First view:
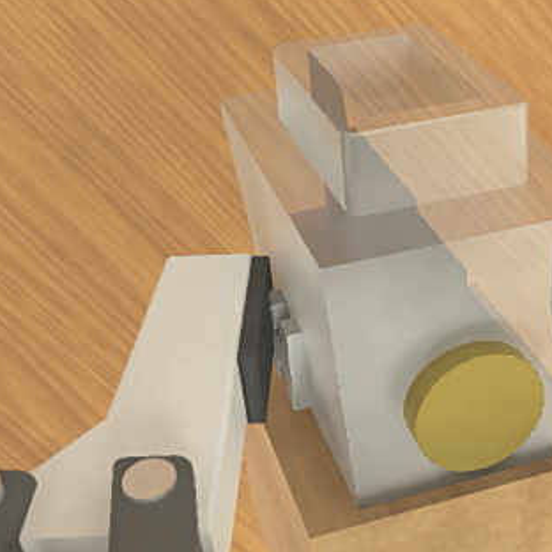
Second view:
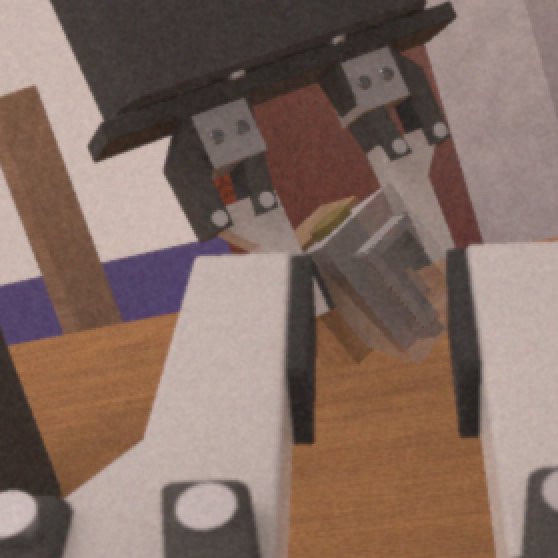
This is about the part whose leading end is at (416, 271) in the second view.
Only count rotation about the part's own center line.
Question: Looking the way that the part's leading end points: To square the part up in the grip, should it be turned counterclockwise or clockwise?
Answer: counterclockwise

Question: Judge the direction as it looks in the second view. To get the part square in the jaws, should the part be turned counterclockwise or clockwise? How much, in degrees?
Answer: clockwise, 19 degrees
